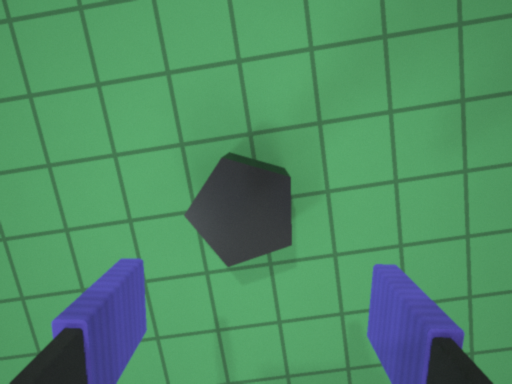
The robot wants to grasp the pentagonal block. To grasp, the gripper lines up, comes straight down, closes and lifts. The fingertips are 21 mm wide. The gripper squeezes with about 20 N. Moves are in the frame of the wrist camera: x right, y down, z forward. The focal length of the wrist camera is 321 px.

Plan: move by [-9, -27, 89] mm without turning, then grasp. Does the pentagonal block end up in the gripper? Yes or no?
Yes

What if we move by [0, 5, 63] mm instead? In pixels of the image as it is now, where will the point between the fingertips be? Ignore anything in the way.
[256, 266]

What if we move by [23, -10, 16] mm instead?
[322, 254]

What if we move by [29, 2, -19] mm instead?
[377, 333]

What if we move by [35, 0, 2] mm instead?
[368, 296]

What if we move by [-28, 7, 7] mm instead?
[172, 311]

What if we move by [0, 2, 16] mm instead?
[257, 290]

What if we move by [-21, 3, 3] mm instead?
[190, 304]

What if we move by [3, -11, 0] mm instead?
[267, 262]
